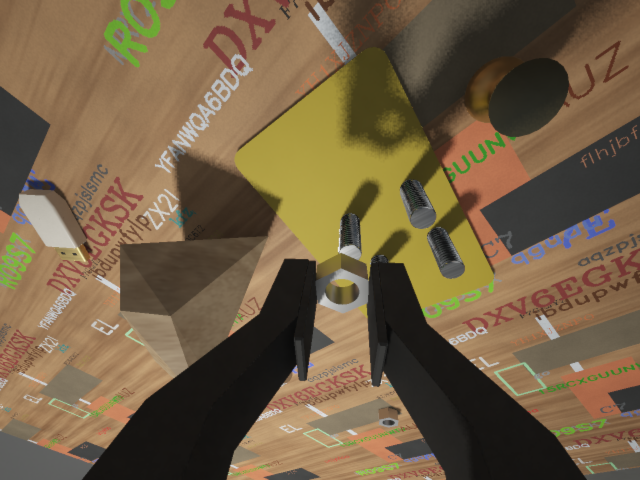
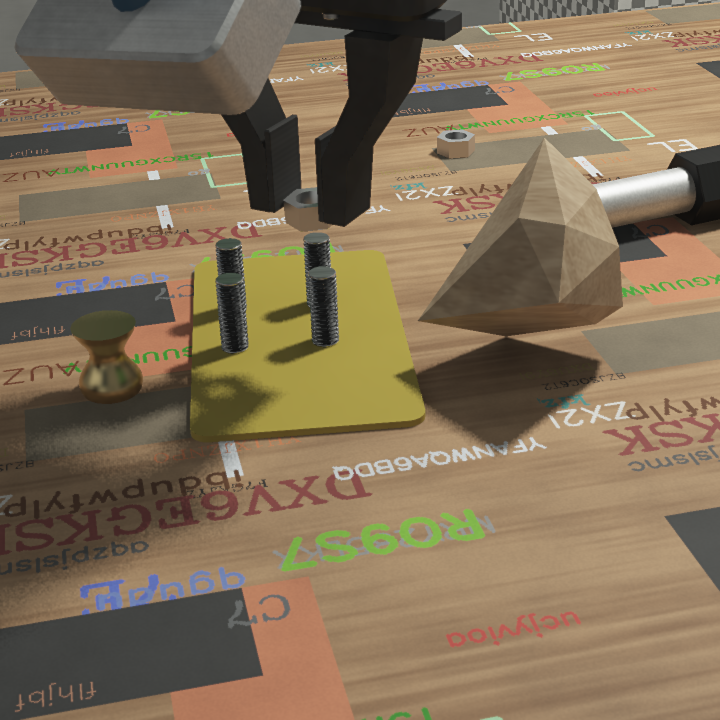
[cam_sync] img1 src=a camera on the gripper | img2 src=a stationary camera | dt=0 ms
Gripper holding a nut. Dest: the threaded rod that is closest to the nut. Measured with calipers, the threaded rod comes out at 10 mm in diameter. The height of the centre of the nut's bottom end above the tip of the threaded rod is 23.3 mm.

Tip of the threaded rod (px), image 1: (350, 254)
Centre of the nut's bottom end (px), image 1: (342, 274)
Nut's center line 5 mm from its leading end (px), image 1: (342, 284)
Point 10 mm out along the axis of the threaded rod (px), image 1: (349, 269)
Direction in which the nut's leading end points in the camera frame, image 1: [0.06, -0.53, 0.85]
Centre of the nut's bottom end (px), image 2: (313, 220)
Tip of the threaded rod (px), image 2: (322, 271)
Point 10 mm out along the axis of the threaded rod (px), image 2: (320, 245)
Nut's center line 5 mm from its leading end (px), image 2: (311, 207)
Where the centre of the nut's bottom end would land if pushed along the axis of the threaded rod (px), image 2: (316, 283)
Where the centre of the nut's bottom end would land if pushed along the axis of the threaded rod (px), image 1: (343, 236)
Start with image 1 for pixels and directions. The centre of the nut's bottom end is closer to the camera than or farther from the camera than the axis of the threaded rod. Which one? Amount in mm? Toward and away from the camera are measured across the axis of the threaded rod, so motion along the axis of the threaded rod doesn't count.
8.9 mm closer
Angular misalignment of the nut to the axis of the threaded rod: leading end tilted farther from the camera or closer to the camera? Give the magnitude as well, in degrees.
2 degrees farther
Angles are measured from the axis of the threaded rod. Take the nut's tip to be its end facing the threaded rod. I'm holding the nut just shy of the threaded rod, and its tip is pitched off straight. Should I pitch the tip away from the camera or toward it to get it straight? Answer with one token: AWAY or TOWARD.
TOWARD
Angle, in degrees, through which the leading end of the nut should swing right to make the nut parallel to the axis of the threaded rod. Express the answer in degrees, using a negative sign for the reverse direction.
2
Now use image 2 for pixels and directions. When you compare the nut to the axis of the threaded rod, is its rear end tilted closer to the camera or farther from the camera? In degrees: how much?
1 degree closer
